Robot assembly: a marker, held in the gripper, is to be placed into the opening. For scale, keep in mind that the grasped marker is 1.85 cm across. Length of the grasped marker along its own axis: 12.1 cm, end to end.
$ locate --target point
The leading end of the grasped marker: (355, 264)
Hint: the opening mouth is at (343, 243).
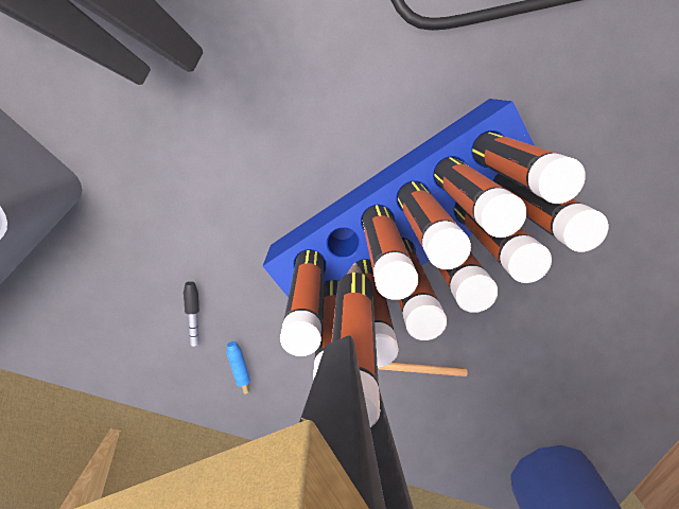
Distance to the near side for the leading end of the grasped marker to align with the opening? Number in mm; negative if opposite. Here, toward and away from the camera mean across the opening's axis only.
+5.6
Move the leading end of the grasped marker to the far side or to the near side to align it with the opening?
Near side
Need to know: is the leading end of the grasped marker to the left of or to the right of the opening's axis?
Right
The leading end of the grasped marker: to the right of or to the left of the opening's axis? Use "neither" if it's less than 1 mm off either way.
Right
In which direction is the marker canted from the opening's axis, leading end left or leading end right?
Right
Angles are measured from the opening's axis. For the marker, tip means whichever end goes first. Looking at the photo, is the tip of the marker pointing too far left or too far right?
It's pointing too far right.
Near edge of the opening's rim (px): (341, 228)
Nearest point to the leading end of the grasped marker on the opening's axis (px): (344, 256)
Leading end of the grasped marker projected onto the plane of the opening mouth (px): (353, 250)
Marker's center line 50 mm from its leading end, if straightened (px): (360, 304)
